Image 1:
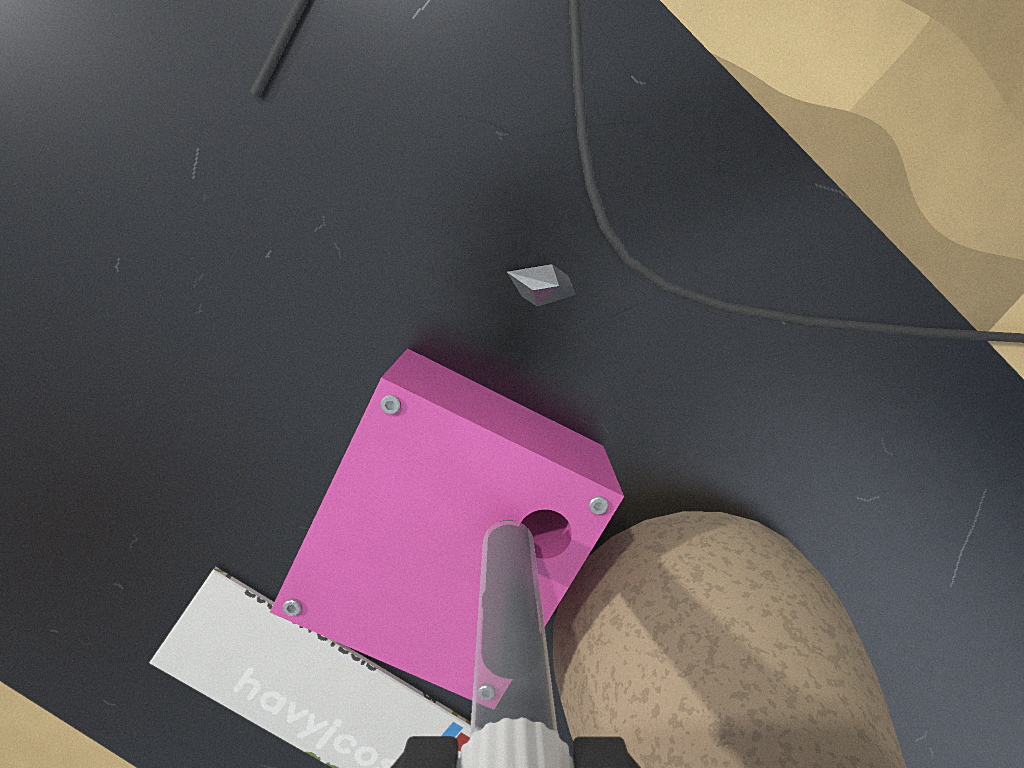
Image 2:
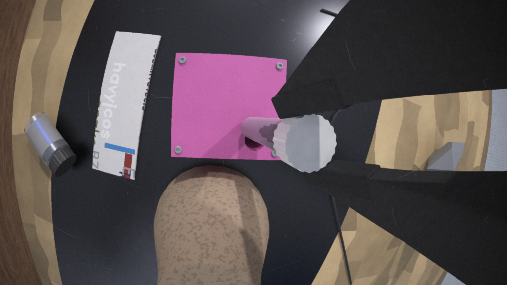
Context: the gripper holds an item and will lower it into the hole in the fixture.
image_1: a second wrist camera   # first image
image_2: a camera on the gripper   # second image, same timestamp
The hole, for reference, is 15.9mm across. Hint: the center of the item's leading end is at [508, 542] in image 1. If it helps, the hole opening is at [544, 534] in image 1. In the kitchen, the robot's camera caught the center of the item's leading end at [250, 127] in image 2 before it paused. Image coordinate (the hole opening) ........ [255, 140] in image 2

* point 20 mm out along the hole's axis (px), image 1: [548, 571]
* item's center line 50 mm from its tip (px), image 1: [511, 649]
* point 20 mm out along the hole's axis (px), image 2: [260, 143]
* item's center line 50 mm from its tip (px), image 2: [271, 132]
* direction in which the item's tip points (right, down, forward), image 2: [-0.19, -0.10, 0.98]
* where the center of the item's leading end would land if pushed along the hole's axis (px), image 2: [249, 126]
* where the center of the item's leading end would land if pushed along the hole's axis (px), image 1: [508, 533]

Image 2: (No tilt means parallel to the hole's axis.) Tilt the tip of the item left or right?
Right

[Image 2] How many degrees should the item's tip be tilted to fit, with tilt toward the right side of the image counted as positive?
4°

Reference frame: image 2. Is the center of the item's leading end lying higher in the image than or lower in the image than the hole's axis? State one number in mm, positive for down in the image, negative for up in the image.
-9.7

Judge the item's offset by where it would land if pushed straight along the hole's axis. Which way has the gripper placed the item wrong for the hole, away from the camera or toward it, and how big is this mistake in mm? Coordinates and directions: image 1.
Toward the camera, 0.7 mm.
